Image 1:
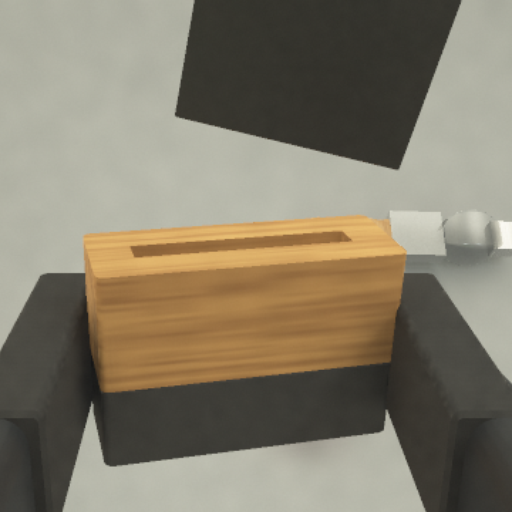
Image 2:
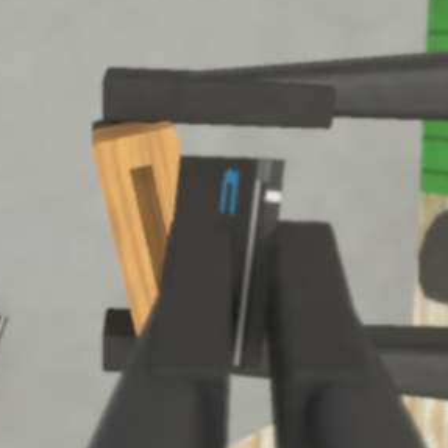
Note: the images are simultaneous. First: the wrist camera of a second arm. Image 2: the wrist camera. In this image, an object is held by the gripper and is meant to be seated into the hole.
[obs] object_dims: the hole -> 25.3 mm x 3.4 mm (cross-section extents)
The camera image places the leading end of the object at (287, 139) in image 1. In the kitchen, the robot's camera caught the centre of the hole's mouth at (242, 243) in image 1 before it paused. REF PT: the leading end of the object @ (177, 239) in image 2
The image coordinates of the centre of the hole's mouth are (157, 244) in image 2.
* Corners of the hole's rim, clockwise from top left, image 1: (129, 246), (342, 230), (352, 241), (134, 257)
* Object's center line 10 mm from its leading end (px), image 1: (311, 48)
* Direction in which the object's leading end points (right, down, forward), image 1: [-0.18, 0.74, 0.65]
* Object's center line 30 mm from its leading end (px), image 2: (258, 263)
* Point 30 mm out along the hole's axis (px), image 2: (173, 308)
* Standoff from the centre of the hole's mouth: 12.4 mm
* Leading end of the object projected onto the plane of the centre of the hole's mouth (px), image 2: (170, 218)
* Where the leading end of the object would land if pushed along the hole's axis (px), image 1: (281, 250)
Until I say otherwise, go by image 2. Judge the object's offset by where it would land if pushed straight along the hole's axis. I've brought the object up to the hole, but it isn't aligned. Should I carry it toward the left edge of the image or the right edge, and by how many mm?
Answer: The left edge, 3.0 mm
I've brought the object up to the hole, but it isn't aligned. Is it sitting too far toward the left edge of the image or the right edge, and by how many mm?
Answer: The right edge, 3.0 mm
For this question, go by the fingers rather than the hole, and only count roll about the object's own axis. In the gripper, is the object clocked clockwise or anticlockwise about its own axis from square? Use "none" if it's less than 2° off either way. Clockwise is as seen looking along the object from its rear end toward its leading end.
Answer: Clockwise
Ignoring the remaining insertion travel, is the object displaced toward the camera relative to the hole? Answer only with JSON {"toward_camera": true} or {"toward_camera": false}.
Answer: {"toward_camera": true}
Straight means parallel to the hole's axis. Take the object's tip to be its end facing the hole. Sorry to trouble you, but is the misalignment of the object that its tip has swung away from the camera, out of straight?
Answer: Yes
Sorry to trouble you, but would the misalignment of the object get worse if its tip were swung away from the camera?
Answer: Yes
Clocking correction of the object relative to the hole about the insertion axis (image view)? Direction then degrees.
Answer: CCW 20.4 deg
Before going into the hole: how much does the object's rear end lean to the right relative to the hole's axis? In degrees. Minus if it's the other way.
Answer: 15.3
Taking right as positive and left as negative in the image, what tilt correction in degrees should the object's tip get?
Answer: 15.3°
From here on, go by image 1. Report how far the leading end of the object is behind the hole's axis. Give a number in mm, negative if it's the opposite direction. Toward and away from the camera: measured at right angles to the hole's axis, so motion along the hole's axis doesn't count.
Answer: -1.6
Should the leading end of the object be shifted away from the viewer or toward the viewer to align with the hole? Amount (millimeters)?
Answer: Away, 1.6 mm
